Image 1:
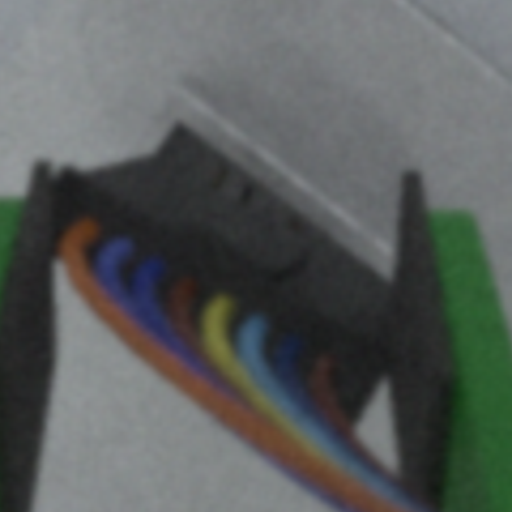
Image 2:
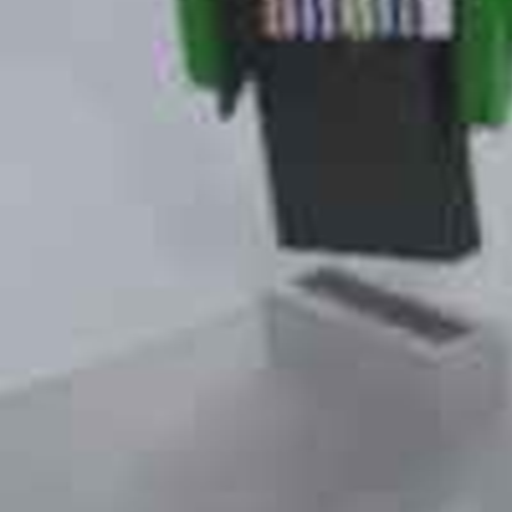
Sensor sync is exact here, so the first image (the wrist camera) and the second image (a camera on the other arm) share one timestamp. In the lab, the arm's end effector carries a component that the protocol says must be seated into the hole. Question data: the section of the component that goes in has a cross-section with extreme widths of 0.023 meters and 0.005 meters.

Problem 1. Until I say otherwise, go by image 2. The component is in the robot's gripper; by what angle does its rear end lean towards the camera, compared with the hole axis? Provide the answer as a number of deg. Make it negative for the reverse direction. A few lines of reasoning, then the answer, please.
If it were straight, the component would be seen about 69° from end-on
It's seen about 76° from end-on
Its rear end leans 76 - 69 = 7° away from the camera, so its leading end points towards the camera
Answer: -7
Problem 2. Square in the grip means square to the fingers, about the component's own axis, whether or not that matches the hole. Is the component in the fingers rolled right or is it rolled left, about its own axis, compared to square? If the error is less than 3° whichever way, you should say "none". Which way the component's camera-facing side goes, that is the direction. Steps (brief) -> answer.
Across its leading end, its midline runs from (294, 244) to (468, 258)
Square in the fingers, that would run from (271, 259) to (489, 243)
So it's rolled about 26° left
Answer: Left
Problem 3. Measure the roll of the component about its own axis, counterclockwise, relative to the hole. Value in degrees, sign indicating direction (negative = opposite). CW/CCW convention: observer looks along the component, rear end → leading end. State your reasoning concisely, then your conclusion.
Across its leading end, its midline runs from (294, 244) to (468, 258)
Matched to the hole, that would run from (308, 239) to (454, 264)
So it's rolled about 10° counterclockwise
Answer: 10
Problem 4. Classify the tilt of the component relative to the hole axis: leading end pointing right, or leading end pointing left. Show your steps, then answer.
Leading end at (379, 251)
20 mm back along its center line: (351, 56)
If it were straight, that would be at (371, 61)
The difference has a component of 20.2 px left
At about 10.17 px/mm, that's 20.2 / 10.17 = 2.0 mm
Its rear end leans asin(2.0 / 20) = 6° that way, so its leading end points right
Answer: Right
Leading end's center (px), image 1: (271, 255)
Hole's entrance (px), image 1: (277, 238)
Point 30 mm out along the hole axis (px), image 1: (245, 340)
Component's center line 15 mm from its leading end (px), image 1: (228, 282)
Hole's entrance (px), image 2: (382, 305)
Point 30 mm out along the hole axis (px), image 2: (370, 20)
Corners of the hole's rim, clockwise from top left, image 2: (287, 282), (328, 267), (480, 328), (439, 344)
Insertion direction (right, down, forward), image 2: [0.01, 0.89, 0.46]
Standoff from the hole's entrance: 5.9 mm
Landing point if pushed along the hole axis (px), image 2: (381, 305)
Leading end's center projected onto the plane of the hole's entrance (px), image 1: (276, 238)
